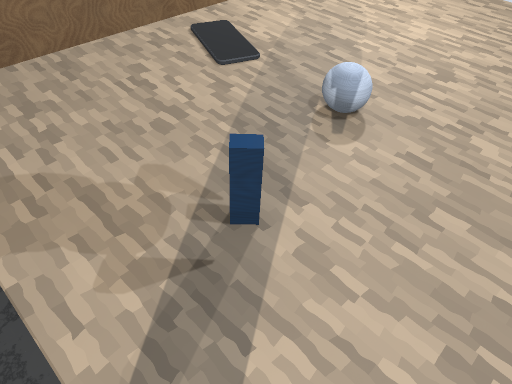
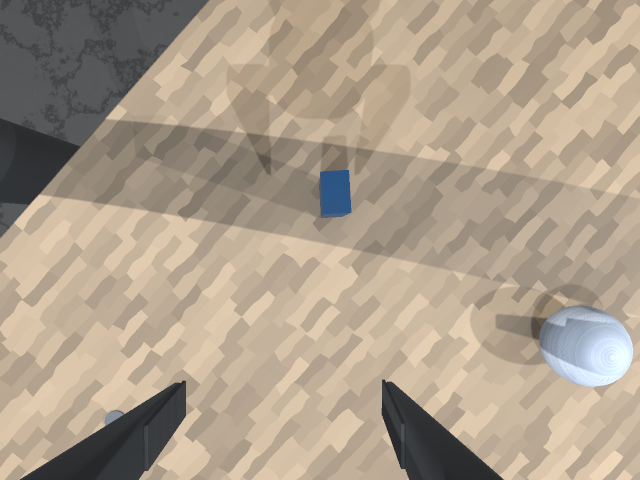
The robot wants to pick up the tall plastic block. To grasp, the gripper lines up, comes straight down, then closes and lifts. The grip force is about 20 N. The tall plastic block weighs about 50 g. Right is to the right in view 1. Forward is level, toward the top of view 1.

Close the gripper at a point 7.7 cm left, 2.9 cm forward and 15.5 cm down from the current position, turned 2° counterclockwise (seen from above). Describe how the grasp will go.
It's held firmly, and lifts cleanly.
